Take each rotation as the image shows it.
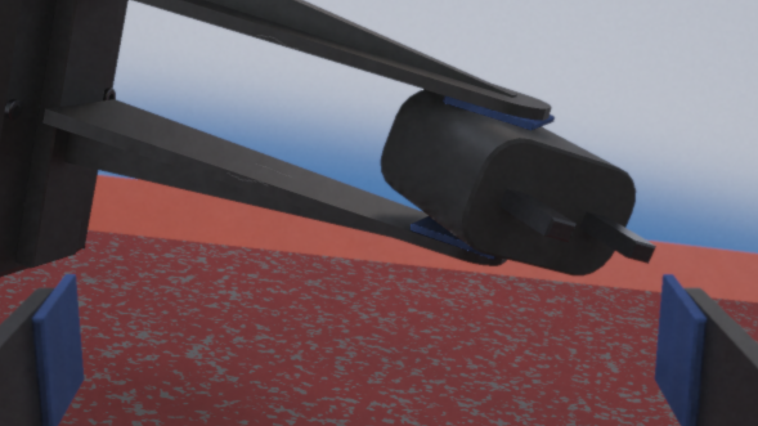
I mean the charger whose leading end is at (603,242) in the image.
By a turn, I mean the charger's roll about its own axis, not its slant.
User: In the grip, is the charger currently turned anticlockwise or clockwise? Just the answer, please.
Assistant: clockwise

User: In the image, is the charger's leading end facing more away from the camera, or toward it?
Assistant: toward
